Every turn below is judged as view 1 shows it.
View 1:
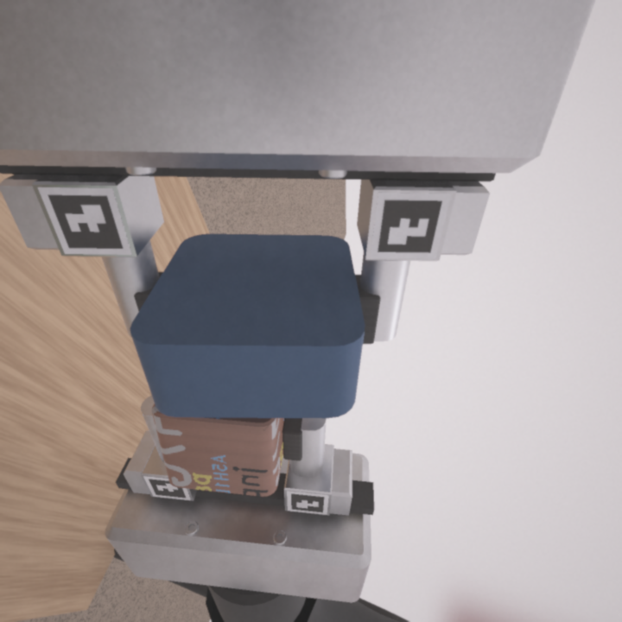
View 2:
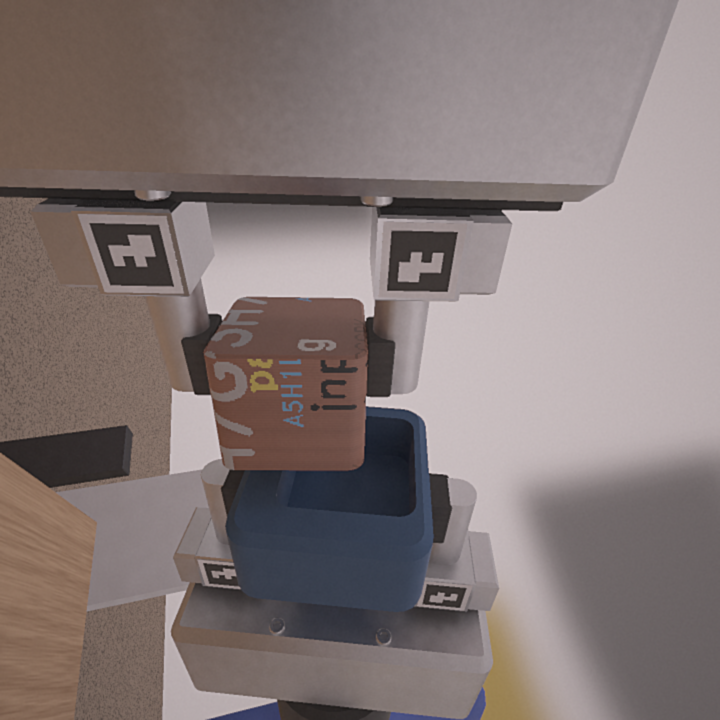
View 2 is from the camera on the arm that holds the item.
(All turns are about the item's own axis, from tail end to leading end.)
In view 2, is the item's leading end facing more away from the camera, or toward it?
Away
